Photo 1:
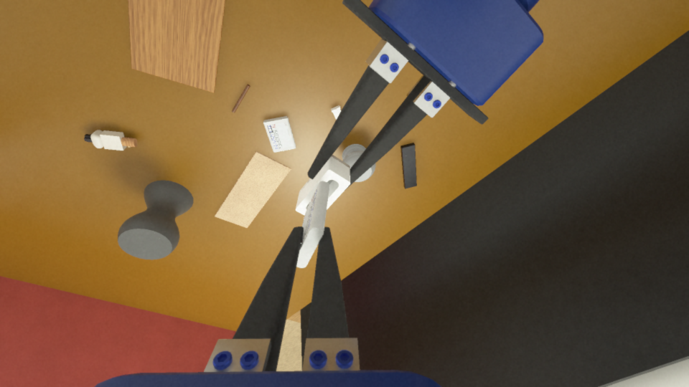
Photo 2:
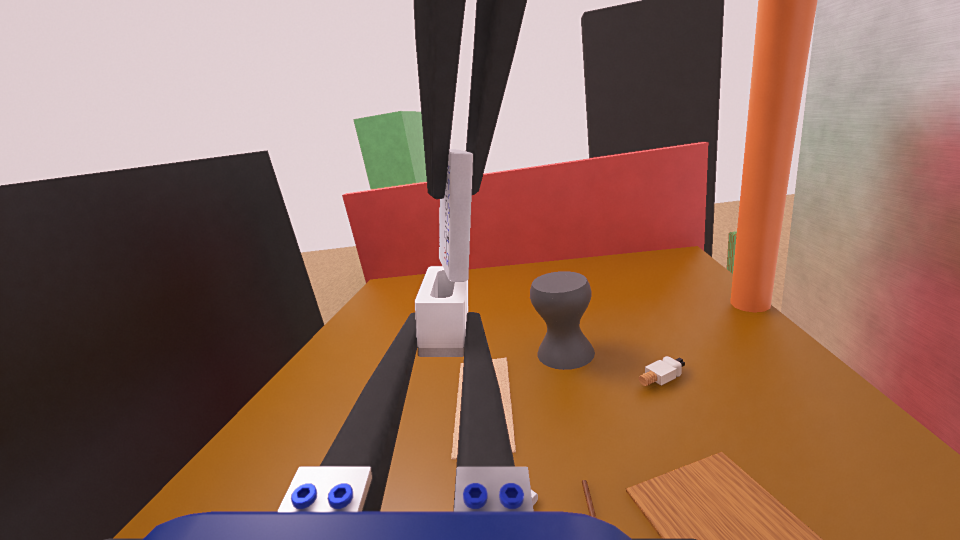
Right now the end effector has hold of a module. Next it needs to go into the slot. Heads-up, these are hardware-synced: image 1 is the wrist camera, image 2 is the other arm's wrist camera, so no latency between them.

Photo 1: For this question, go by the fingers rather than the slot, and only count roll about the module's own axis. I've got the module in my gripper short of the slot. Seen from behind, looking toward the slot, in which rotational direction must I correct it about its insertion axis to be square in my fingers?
Counter-clockwise
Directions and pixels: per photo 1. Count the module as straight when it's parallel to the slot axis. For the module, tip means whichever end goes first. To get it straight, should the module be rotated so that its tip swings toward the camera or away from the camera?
Toward the camera
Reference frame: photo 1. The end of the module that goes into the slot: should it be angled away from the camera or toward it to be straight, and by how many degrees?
Toward the camera, 2°
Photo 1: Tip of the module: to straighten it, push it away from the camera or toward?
Toward
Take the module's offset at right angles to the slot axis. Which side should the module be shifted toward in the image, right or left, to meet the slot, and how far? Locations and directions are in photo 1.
Right, 3 mm
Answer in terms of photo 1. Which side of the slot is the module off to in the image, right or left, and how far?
Left, 3 mm
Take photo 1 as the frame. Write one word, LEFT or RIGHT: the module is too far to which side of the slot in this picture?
LEFT
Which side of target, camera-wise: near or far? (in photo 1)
Near.
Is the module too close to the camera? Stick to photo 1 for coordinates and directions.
Yes.
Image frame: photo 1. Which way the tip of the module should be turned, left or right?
It should be turned to the left.
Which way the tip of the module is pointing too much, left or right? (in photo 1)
It points too much to the right.
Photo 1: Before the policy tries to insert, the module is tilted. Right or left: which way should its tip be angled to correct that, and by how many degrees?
Left, 2 degrees
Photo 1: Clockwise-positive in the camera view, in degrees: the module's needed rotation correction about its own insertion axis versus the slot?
13°
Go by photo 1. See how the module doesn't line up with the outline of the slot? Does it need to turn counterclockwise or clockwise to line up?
clockwise
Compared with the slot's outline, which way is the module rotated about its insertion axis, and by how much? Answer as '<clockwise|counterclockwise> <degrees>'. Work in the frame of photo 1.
counterclockwise 13
